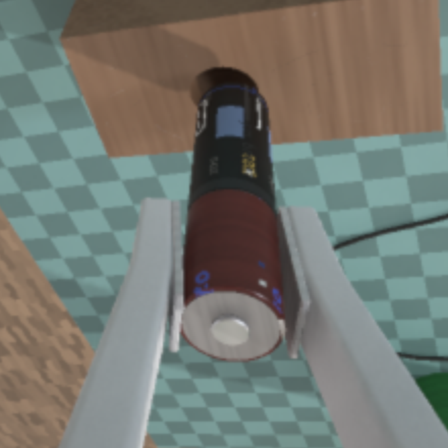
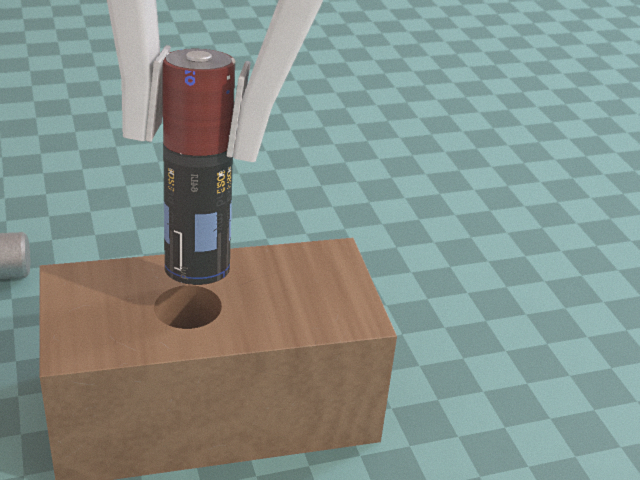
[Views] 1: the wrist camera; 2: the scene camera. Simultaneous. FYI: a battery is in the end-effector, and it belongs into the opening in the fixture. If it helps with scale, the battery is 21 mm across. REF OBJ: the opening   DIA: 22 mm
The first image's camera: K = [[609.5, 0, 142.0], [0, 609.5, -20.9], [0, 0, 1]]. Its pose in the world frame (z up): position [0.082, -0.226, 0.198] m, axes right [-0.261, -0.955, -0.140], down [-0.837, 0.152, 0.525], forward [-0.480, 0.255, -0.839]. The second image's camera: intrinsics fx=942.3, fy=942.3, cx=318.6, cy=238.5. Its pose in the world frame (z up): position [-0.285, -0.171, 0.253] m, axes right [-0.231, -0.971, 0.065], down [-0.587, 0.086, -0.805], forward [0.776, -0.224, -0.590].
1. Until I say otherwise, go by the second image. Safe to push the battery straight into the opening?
Not yet. Tilt the battery's tail end 8° closer to the camera, pivoting on its tip. Shift the battery 3 mm left and 4 mm closer to the camera. Then slide it straight in.
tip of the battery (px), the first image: [232, 111]
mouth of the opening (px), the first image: [224, 93]
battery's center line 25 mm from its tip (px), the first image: [232, 168]
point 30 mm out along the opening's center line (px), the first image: [221, 167]
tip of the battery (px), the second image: [197, 269]
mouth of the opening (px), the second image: [188, 306]
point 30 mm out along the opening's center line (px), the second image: [186, 232]
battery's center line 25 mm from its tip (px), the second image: [197, 199]
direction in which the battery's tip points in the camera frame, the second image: [-0.07, 0.88, 0.47]
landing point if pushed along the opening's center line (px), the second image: [197, 298]
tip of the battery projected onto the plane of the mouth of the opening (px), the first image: [233, 83]

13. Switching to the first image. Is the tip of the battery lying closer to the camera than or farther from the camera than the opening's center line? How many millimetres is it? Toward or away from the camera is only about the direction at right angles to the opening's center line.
4 mm closer

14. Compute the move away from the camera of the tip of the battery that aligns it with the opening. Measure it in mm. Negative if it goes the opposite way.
4

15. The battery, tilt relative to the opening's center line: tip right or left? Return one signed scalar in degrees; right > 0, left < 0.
0
